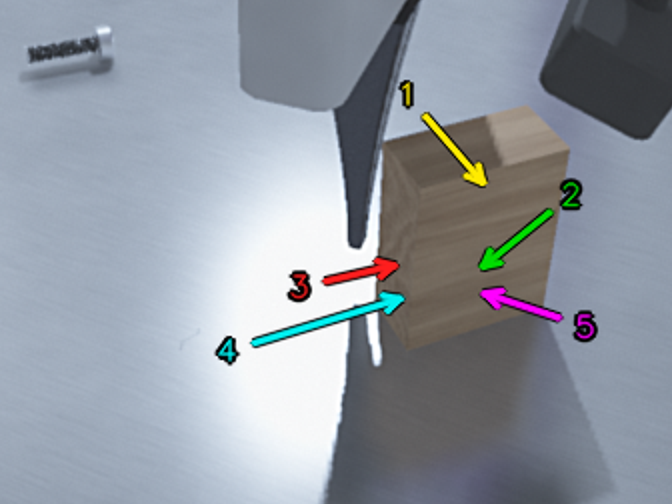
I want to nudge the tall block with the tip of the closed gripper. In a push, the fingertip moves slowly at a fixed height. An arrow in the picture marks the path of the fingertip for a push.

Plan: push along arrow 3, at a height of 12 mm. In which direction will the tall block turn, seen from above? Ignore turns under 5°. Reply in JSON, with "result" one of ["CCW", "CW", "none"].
{"result": "CW"}
